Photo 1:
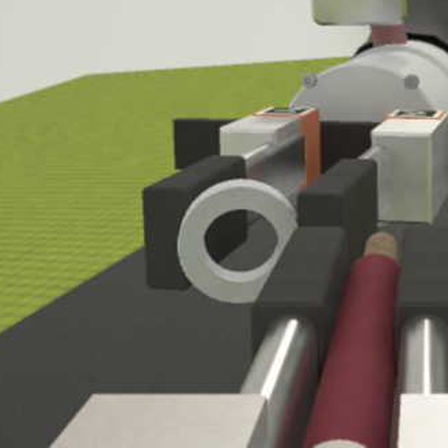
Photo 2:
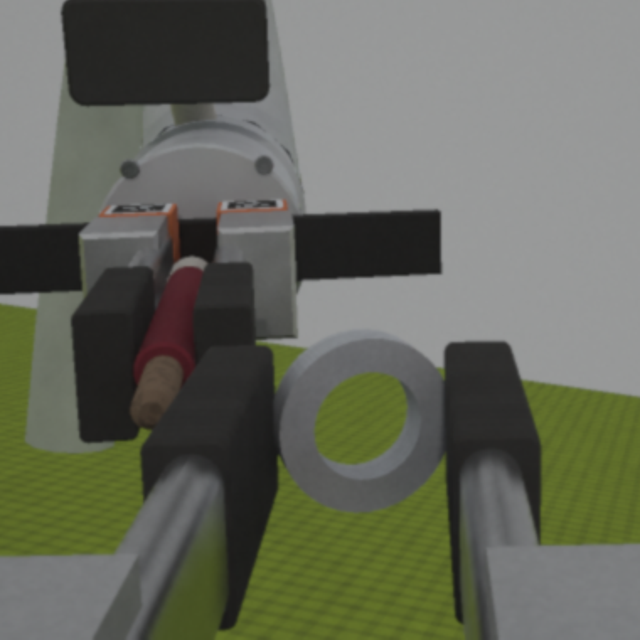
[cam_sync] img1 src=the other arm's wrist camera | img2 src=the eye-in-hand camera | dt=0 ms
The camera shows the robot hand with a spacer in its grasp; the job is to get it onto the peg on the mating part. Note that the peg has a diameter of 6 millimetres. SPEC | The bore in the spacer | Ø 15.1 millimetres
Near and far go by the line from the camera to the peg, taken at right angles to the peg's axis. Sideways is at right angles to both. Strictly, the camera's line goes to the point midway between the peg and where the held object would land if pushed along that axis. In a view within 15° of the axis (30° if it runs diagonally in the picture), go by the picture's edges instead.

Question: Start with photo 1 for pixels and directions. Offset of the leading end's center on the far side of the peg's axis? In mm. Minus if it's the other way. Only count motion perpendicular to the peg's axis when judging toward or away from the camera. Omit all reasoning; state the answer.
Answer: 12.6
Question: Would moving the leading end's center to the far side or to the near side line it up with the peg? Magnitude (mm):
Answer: 12.6 mm to the near side
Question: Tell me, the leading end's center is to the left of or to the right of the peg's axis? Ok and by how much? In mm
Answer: 25.5 mm left
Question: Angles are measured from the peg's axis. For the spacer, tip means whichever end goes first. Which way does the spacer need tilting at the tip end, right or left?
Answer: Left
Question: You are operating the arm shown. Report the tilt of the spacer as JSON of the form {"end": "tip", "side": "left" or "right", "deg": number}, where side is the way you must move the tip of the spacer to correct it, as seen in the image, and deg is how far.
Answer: {"end": "tip", "side": "left", "deg": 10.0}
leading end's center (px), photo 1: [240, 245]
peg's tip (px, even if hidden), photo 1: [381, 245]
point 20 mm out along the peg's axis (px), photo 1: [386, 219]
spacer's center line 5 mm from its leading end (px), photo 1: [241, 238]
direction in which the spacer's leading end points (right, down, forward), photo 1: [0.19, 0.15, -0.97]
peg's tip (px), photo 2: [151, 413]
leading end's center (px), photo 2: [356, 413]
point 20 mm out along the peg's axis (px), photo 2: [135, 465]
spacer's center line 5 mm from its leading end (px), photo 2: [366, 423]
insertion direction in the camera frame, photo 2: [-0.15, -0.16, 0.98]
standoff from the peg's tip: 3.0 mm
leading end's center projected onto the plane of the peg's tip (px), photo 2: [354, 406]
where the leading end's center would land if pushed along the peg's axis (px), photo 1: [237, 249]
